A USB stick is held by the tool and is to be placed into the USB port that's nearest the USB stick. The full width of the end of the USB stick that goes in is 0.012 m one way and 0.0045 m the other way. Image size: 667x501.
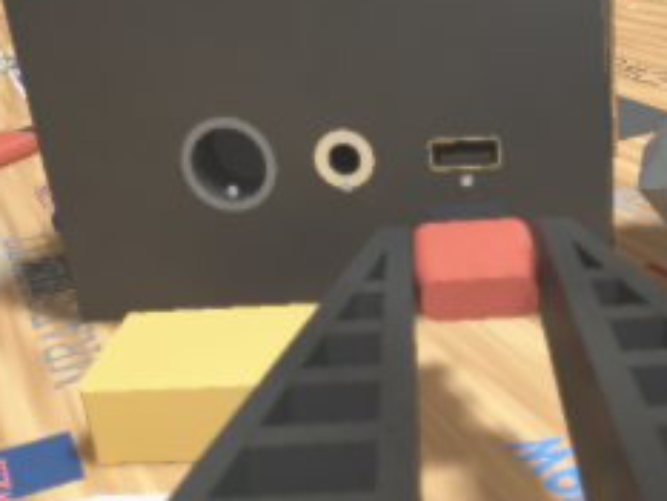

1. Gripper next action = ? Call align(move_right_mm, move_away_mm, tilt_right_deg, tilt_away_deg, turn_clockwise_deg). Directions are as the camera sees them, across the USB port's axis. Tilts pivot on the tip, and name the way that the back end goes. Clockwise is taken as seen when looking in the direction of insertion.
align(-4.0, -1.6, -9, 4, -2)
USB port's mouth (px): (464, 153)
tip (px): (466, 216)
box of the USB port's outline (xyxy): [430, 138, 499, 168]
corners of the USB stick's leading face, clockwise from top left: (430, 205), (501, 201), (502, 226), (431, 230)
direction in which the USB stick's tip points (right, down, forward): [0.00, -0.43, 0.90]
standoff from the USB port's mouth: 25.2 mm
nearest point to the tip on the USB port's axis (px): (447, 199)
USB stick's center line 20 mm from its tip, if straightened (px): (451, 262)
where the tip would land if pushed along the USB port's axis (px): (482, 168)
